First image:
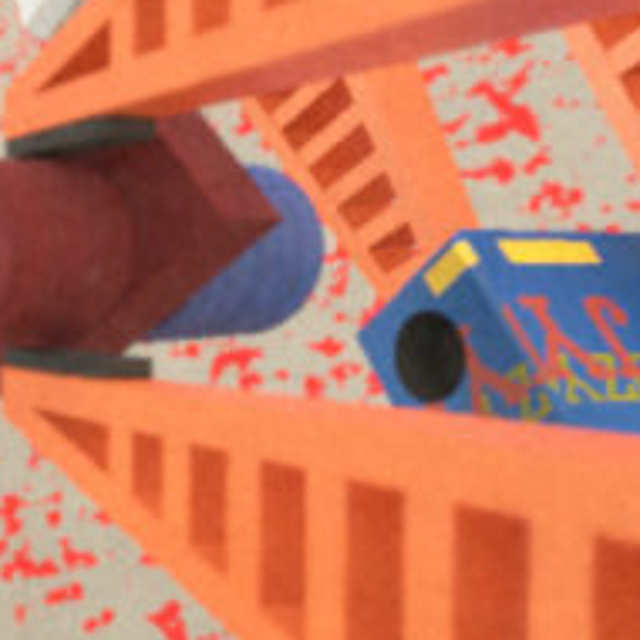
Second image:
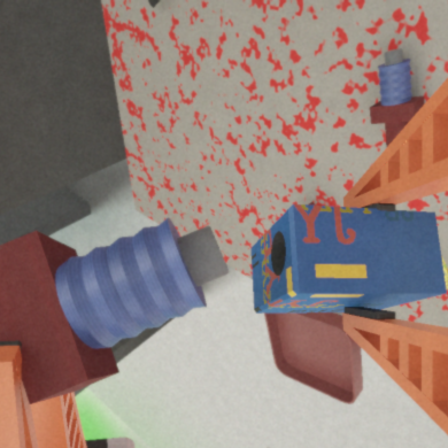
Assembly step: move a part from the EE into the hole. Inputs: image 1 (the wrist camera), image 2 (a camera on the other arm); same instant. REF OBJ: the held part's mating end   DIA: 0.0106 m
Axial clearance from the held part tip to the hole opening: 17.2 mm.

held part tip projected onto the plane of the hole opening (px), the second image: x=299, y=251
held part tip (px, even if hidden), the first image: x=268, y=250

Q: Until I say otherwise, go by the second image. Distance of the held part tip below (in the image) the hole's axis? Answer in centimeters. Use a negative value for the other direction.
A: -0.1

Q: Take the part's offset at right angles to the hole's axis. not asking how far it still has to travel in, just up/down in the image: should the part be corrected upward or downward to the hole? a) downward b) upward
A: a

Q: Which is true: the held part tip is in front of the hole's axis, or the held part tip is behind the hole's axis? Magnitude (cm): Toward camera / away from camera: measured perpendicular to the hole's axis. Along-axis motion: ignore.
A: in front, 1.4 cm

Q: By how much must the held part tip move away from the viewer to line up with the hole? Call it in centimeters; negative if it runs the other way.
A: 1.4
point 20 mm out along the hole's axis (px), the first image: x=278, y=358
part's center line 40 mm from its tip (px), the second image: x=34, y=325
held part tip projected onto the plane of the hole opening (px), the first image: x=392, y=251

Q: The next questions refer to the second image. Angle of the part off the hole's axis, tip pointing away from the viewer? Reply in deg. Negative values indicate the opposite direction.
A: -12

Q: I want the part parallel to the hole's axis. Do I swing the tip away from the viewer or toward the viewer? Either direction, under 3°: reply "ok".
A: away
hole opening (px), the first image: x=428, y=356
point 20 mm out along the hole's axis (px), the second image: x=196, y=251
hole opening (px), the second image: x=278, y=253
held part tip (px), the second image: x=219, y=249
